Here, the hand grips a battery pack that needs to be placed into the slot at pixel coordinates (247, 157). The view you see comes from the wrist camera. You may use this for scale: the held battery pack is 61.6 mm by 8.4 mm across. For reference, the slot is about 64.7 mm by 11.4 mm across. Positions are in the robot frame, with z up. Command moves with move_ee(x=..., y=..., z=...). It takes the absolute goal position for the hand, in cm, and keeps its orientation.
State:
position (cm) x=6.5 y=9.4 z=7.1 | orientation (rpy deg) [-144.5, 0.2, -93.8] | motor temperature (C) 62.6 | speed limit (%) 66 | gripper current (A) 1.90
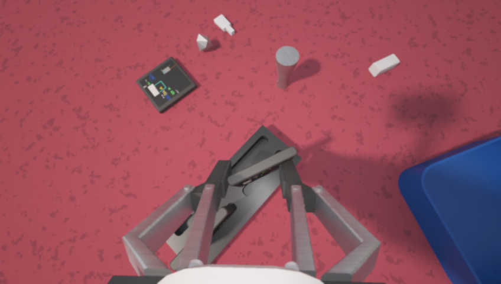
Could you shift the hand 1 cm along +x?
move_ee(x=7.5, y=9.4, z=7.1)
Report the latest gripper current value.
1.90 A
